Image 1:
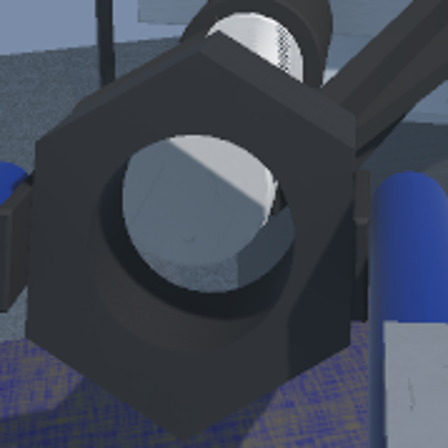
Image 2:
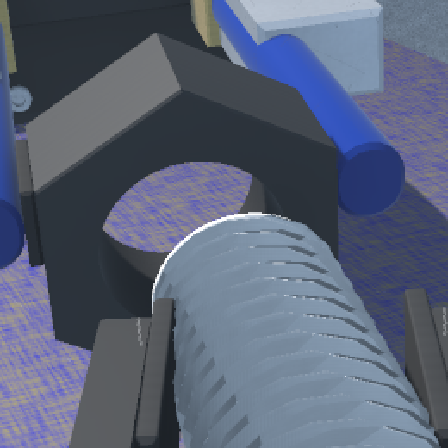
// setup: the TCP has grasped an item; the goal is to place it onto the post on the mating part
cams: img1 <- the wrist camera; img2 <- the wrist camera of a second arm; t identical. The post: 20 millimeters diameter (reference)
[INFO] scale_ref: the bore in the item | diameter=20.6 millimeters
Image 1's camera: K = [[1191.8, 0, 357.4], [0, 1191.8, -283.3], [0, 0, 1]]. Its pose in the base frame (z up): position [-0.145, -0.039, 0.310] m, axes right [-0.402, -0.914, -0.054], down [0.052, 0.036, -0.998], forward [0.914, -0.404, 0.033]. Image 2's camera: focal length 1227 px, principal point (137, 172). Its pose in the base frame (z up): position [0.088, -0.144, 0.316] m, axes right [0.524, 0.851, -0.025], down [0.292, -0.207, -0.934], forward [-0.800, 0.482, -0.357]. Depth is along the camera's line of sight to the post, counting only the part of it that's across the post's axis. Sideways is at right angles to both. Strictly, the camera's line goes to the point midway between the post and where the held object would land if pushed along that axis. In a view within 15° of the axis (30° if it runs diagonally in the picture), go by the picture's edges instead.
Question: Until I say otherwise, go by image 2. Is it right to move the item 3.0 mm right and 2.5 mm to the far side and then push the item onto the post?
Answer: No. Swing the item's tail end 3° to the far side, pivoting on its leading end. Then make that move, and slide it straight on.
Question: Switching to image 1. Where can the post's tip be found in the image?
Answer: (192, 186)
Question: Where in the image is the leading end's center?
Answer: (212, 196)
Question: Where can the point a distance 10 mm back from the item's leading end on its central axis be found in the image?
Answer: (200, 222)
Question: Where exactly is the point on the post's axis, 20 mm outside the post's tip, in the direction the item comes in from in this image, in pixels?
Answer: (163, 246)
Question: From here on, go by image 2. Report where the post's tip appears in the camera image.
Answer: (244, 296)
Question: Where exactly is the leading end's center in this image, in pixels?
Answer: (193, 247)
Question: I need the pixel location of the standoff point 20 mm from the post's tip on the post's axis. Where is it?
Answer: (208, 212)
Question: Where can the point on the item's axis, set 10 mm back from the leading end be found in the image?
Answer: (178, 204)
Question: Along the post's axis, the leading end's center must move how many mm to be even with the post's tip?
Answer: 8.7 mm
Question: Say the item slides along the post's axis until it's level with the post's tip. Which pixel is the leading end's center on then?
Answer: (208, 287)
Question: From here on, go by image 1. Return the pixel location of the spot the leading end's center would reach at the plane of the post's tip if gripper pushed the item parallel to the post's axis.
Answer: (222, 173)
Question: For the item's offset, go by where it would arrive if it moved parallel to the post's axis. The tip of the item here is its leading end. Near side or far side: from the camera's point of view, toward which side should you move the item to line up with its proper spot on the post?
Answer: Far side
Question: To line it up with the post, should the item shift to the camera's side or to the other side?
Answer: the other side
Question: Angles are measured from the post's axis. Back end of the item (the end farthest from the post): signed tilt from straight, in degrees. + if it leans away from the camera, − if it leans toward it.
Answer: -3°
